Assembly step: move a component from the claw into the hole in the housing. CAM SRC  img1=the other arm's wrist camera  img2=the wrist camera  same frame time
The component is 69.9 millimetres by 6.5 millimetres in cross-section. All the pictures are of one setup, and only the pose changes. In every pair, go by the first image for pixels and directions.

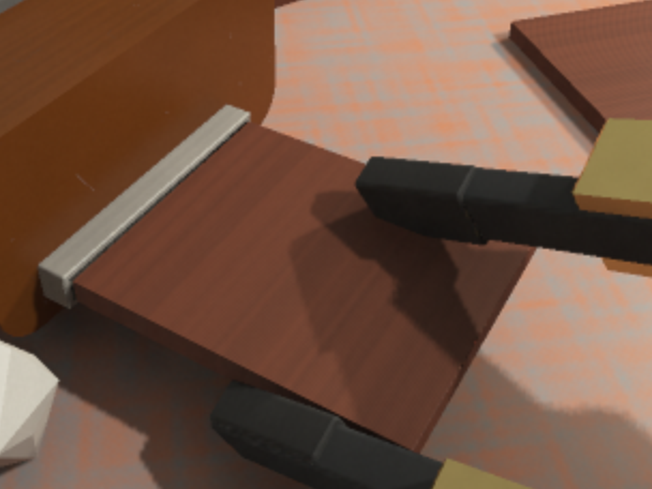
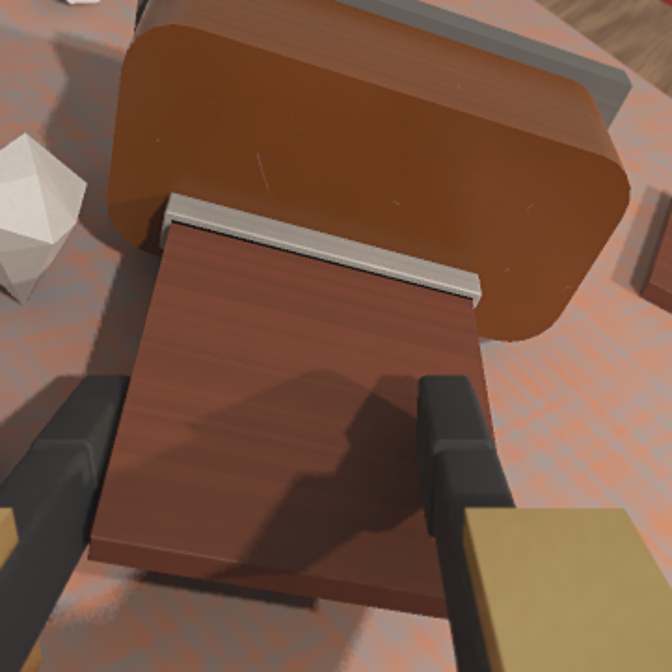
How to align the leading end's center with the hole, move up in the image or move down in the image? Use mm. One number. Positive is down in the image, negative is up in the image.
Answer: 0.0

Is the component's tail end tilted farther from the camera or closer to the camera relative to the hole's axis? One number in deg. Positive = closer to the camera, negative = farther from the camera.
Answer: -0.1

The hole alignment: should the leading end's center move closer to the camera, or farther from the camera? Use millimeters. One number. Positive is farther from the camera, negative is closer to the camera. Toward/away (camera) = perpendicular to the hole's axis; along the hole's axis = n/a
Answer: 0.1

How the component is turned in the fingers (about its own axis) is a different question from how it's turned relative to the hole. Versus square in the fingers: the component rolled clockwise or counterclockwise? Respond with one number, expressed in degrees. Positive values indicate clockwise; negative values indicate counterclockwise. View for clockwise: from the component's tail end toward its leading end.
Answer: 17.5

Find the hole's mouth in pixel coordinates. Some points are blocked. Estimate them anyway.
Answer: [168, 201]

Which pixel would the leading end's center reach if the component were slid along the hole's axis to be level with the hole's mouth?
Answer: [168, 201]

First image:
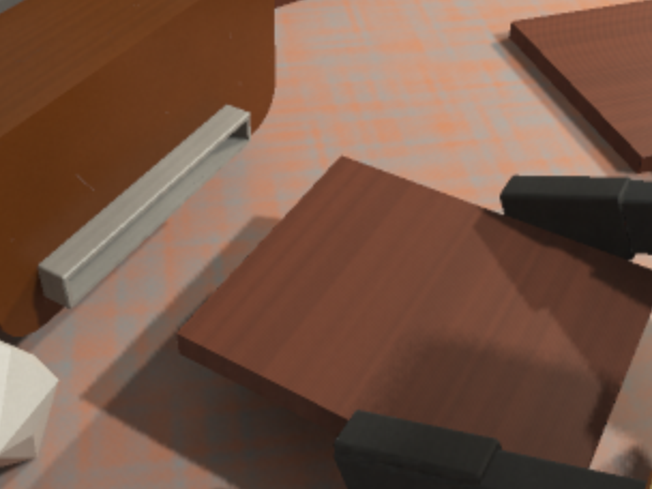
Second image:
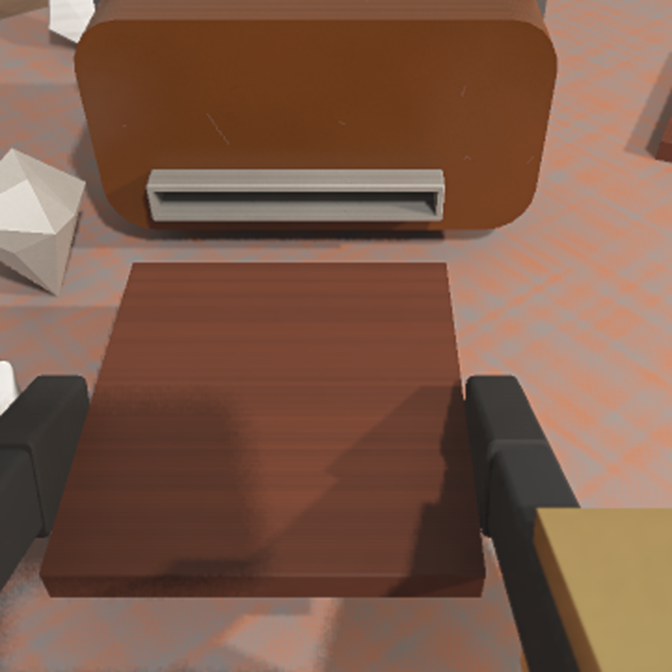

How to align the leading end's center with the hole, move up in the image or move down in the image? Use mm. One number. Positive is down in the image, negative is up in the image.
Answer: 0.0

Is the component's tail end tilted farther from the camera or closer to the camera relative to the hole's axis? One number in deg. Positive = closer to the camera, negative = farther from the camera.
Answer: 0.0

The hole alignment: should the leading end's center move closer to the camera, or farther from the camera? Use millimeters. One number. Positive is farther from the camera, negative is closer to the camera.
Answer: 0.0

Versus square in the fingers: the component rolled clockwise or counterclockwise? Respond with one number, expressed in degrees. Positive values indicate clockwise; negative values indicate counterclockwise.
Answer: 0.0

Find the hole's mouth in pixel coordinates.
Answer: [168, 201]

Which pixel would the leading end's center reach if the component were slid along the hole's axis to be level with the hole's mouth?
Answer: [168, 201]
